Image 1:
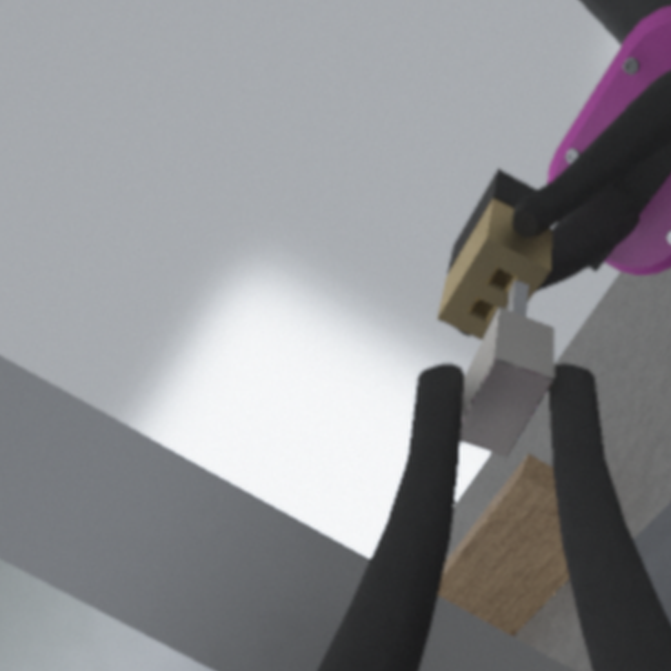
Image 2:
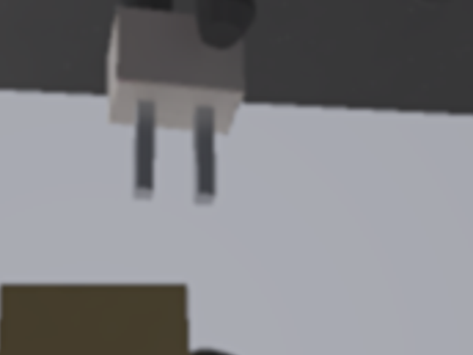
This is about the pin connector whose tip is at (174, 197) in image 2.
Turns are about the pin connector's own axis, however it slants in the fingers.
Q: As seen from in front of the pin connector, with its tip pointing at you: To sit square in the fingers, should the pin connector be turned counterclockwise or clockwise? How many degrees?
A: Clockwise, 22.6°
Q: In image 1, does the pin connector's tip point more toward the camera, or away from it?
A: Away
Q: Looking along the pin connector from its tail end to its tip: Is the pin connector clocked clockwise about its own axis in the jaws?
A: Yes
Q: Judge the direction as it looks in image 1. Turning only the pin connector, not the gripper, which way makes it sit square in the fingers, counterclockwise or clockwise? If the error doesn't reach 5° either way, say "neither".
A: Counterclockwise
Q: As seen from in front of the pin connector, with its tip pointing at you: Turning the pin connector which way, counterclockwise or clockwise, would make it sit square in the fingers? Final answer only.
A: Clockwise
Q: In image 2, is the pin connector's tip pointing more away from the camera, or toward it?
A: Toward
